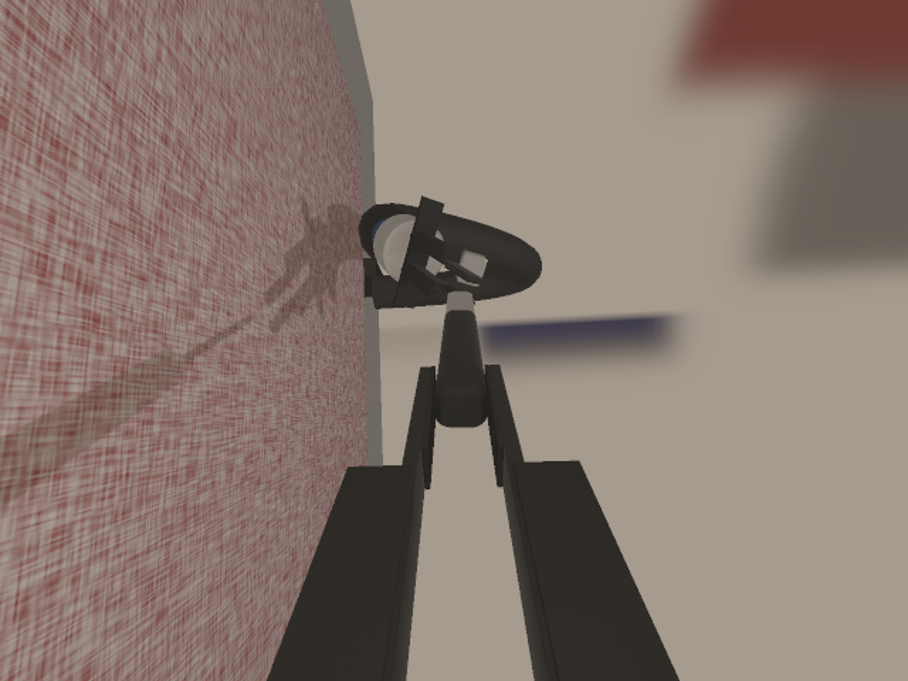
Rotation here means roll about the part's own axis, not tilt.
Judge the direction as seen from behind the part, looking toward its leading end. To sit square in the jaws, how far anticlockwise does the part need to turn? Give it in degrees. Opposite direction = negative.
2
